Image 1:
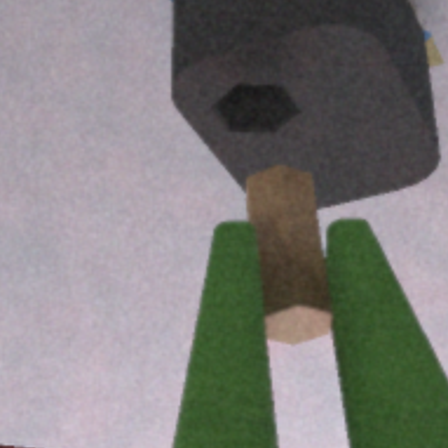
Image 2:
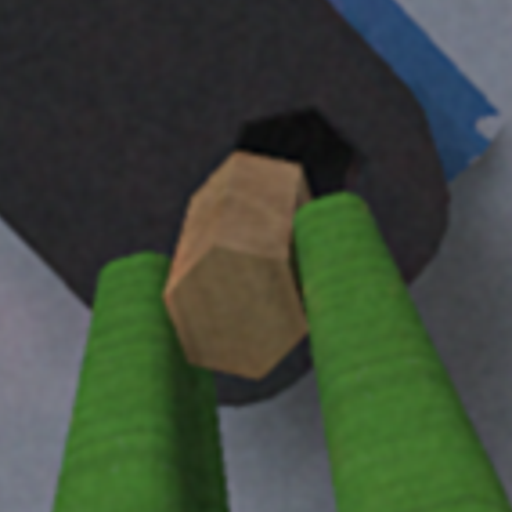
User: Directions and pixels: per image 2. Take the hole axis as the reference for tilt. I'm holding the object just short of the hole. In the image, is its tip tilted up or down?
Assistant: Up
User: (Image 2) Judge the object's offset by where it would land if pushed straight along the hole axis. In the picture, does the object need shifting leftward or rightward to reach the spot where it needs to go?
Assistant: It needs shifting rightward.
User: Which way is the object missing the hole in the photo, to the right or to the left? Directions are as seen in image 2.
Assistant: It's missing it to the left.
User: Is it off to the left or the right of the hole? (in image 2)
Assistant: left
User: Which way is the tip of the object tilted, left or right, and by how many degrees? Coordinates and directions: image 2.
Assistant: Right, 3 degrees
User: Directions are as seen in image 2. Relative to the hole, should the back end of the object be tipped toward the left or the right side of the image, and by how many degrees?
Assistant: Toward the right side, 3 degrees
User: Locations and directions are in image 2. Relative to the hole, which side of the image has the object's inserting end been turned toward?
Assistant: Right
